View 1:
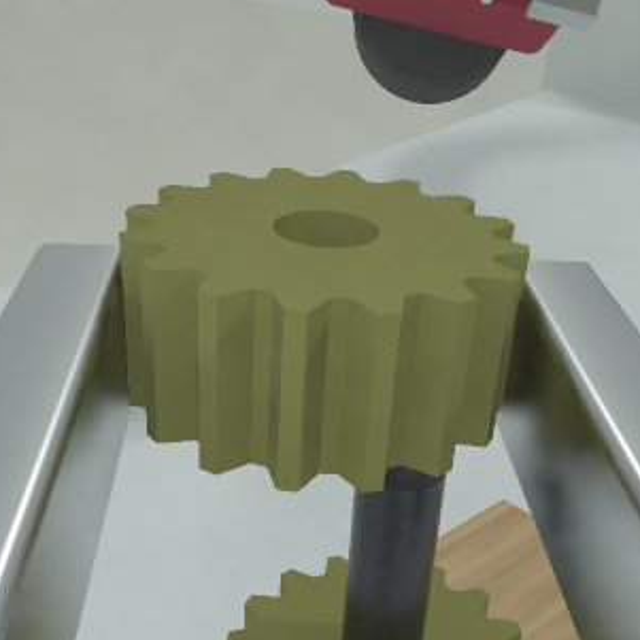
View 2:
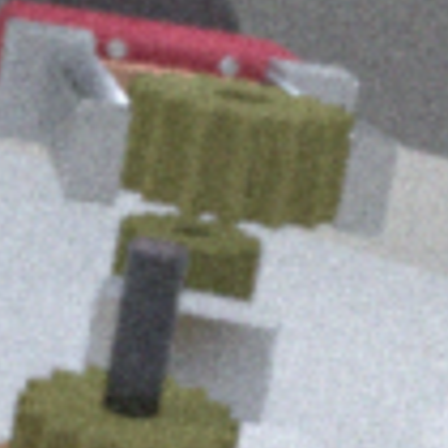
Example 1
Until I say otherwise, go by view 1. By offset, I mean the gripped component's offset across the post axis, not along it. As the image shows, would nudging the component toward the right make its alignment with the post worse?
No

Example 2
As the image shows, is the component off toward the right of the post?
No

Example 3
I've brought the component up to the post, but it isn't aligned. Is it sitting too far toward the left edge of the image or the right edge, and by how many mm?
The left edge, 13.6 mm

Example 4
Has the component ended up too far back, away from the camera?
No

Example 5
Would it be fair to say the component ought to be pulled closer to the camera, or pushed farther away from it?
pushed

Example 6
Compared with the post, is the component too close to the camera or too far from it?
Too close
